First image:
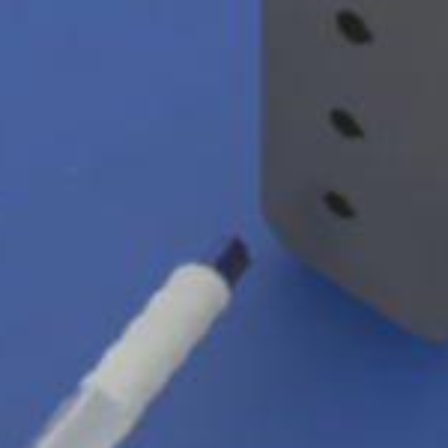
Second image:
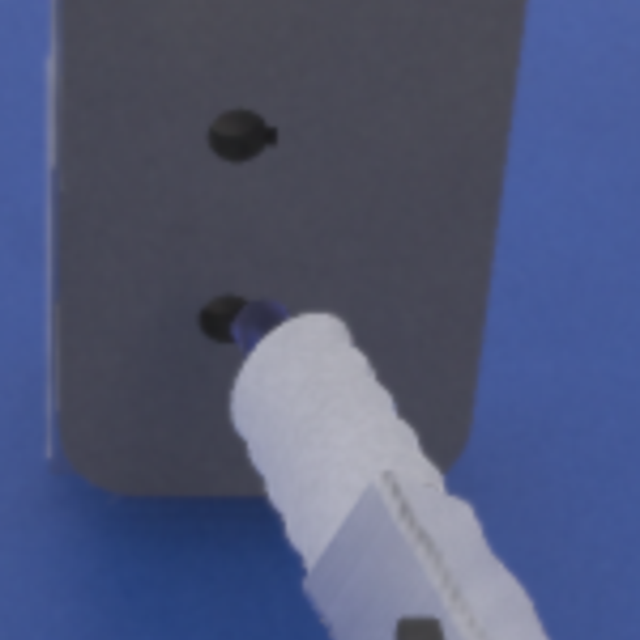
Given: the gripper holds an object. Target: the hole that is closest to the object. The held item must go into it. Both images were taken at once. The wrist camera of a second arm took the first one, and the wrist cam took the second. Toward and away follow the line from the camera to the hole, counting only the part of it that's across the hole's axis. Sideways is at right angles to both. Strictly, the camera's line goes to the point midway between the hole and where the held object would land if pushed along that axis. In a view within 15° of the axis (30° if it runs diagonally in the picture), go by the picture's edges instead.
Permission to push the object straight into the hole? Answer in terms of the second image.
Not yet. Swing the object's rear end 9° left and 4° farther from the camera, pivoting on its tip. Roll it 29° counterclockwise, as seen from its rear end. Shift the object 1.0 mm right and 3.5 mm closer to the camera. Then guide it straight in.
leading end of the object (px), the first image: [234, 246]
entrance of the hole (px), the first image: [344, 123]
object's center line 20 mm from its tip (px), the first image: [150, 350]
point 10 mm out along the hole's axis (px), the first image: [300, 167]
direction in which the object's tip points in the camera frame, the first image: [0.50, -0.63, 0.59]
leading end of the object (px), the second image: [261, 325]
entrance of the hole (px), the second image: [238, 135]
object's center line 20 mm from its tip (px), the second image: [336, 460]
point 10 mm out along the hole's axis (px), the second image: [249, 194]
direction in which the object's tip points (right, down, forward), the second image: [-0.15, -0.39, 0.91]
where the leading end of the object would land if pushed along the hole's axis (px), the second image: [233, 173]
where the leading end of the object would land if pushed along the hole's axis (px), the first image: [341, 139]
